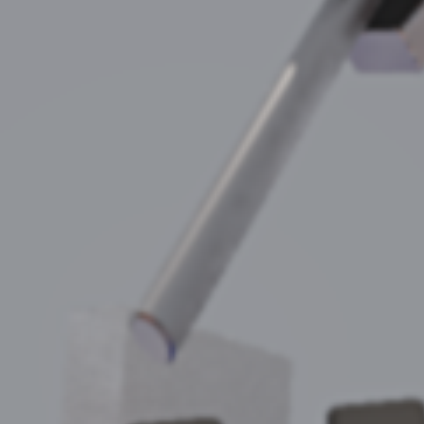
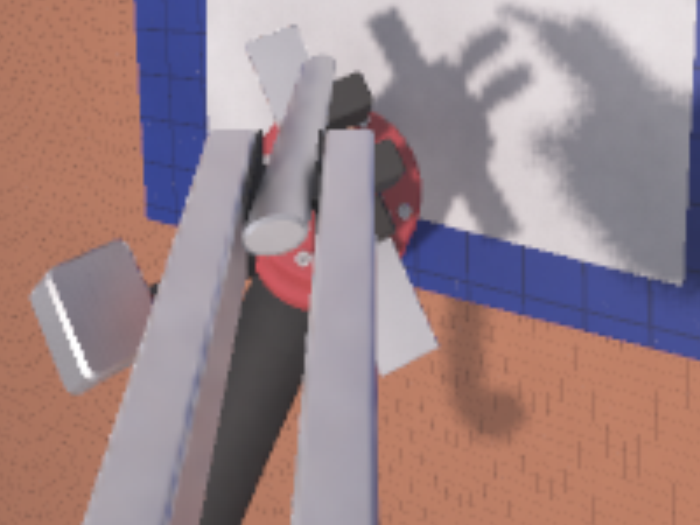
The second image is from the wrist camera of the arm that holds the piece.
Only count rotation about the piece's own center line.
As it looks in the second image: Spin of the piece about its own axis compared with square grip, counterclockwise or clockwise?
counterclockwise
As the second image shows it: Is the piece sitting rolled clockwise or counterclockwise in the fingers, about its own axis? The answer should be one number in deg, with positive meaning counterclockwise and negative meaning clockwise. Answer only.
+15
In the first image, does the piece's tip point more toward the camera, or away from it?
toward
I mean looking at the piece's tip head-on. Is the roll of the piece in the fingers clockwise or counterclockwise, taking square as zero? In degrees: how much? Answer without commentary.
clockwise, 15°
